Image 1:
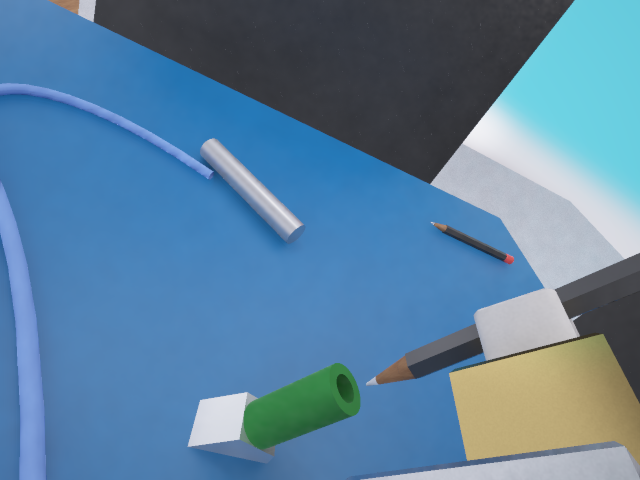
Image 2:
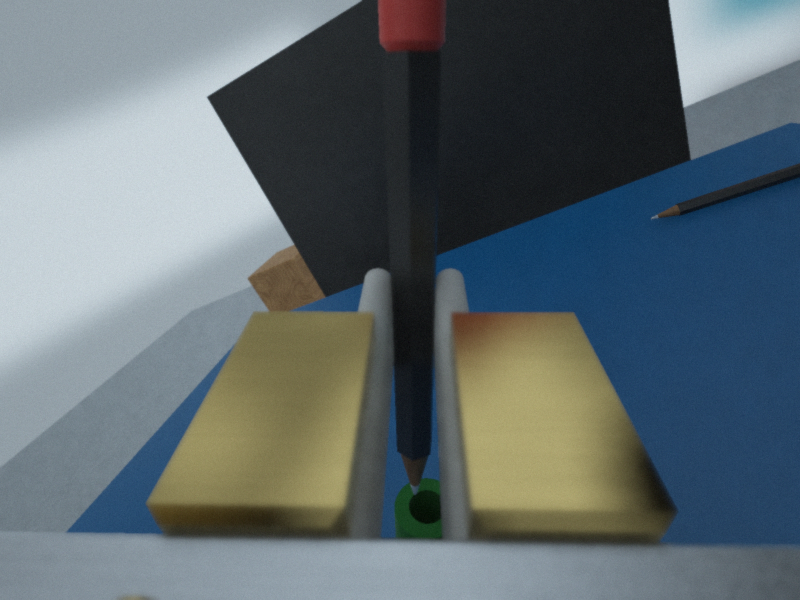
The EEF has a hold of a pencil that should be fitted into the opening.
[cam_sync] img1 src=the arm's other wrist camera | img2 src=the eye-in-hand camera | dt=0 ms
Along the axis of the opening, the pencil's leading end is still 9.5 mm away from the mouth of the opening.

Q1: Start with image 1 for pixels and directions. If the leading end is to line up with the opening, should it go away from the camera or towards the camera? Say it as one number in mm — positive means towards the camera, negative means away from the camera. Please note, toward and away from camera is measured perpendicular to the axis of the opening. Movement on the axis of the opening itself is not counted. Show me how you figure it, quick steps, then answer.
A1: Image 1: leading end at (366, 384), opening at (345, 388)
Image 2: leading end at (415, 492), opening at (427, 506)
Let g be the gap along the axis, d the offset away from image 1's camera, and s the offset downward in image 1
s ≈ 1.4 mm
In image 1 it looks 6.1 mm out along the axis: 0.86 g + 0.5 d = 6.1
In image 2 it looks -2.8 mm across the axis (right is positive): 0.86 d + 0.51 s = -2.8
Solving: g = 9.5 mm, d = -4.1 mm
=> -4.1
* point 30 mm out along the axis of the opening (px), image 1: (431, 352)
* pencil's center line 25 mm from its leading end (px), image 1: (444, 352)
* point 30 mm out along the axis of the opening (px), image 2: (428, 416)
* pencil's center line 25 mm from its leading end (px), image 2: (414, 411)
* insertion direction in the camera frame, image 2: [0.01, 0.87, 0.49]
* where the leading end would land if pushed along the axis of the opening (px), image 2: (415, 518)
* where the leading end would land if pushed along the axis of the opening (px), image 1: (340, 395)
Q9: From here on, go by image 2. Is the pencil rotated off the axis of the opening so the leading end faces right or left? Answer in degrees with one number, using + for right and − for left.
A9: 0
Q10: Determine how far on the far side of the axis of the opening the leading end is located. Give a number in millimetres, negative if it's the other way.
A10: -3.2
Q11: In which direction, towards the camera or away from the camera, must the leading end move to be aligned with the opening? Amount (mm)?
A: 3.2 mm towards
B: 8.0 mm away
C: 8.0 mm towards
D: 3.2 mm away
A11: D
